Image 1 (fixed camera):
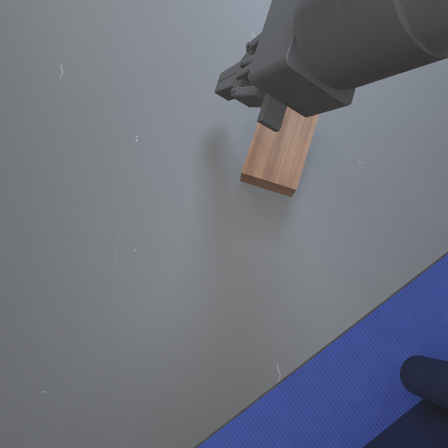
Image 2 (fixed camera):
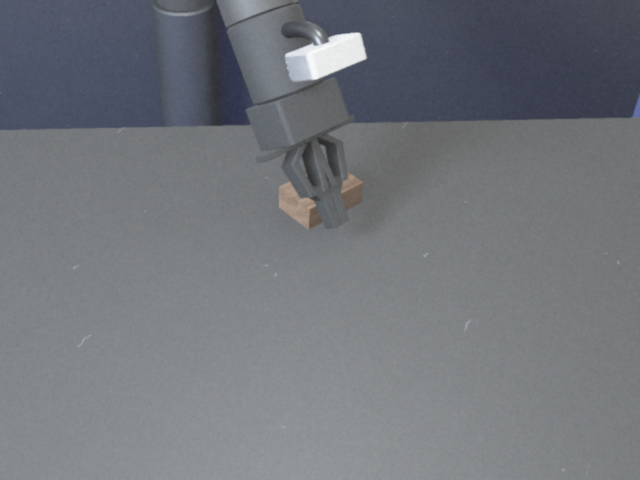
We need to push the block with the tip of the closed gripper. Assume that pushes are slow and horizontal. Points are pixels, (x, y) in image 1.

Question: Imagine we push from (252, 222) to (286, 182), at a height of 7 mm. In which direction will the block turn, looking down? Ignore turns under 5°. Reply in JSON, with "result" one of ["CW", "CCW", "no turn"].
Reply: {"result": "CCW"}
